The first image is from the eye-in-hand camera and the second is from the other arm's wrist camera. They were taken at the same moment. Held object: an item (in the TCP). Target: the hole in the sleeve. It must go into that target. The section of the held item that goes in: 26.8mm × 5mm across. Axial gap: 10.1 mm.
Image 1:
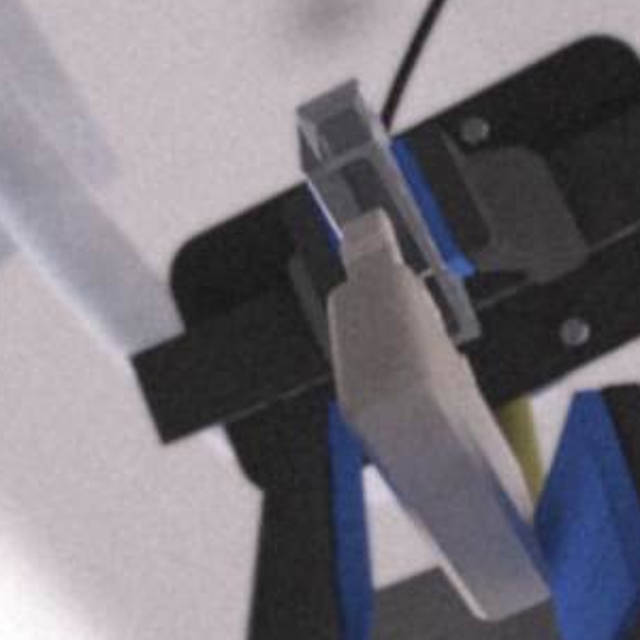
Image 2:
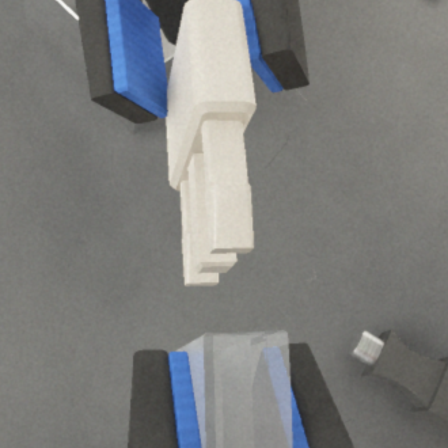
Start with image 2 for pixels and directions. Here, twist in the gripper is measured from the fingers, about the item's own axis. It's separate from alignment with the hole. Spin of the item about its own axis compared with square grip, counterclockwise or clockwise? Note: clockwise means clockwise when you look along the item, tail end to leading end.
Counterclockwise
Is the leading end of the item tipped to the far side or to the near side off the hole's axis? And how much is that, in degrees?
0.0°
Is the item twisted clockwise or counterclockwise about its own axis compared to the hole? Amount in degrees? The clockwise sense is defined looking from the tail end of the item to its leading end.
0.0°
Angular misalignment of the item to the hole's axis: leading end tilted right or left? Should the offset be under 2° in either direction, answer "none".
none
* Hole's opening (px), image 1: [396, 258]
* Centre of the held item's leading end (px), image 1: [408, 301]
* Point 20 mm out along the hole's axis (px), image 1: [420, 352]
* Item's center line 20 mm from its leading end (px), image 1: [436, 412]
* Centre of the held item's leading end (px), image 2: [214, 269]
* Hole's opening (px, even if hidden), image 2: [217, 344]
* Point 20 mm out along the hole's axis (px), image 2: [210, 200]
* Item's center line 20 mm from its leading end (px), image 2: [205, 134]
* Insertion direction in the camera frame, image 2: [0.00, 0.92, -0.38]
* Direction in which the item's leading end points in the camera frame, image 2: [0.00, 0.92, -0.38]
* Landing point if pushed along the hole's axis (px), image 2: [218, 344]
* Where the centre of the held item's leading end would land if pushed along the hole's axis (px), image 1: [396, 258]
